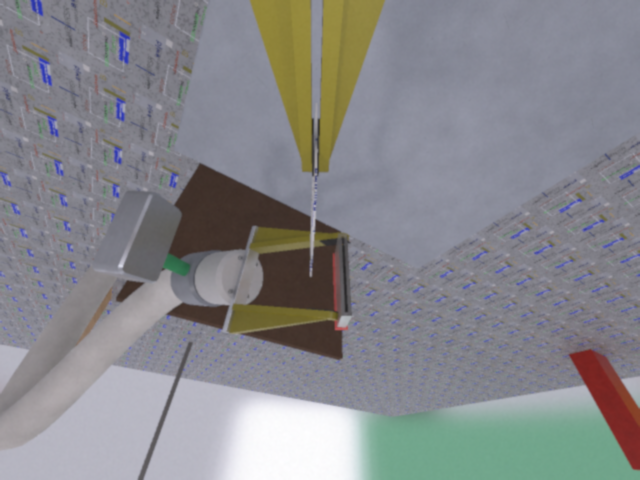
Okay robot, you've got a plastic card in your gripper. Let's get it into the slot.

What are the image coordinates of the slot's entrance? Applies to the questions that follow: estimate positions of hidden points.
(344, 271)
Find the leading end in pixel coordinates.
(311, 240)
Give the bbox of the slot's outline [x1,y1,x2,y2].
[341, 236, 348, 311]
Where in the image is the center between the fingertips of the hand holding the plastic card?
(315, 168)
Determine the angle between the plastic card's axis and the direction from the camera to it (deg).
28.9°
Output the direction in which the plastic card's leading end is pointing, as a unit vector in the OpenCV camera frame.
[-0.05, 0.48, 0.87]
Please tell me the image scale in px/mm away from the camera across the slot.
1.4
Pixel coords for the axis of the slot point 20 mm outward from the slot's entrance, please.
(348, 258)
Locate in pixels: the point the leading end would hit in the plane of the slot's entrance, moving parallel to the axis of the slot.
(311, 242)
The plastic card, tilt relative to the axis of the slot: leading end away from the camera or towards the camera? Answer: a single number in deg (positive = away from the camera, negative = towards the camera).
-0.2
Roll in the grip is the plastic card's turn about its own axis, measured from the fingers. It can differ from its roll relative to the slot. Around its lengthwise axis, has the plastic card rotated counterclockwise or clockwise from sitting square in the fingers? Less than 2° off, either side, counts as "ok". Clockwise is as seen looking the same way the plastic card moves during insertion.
ok
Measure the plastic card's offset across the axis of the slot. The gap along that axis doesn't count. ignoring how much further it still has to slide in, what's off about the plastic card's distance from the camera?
it's too far
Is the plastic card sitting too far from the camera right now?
Yes
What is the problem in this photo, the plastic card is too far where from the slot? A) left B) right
A
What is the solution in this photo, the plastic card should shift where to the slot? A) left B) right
B
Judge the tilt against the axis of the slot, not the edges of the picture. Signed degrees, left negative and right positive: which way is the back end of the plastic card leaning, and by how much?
+1.7°
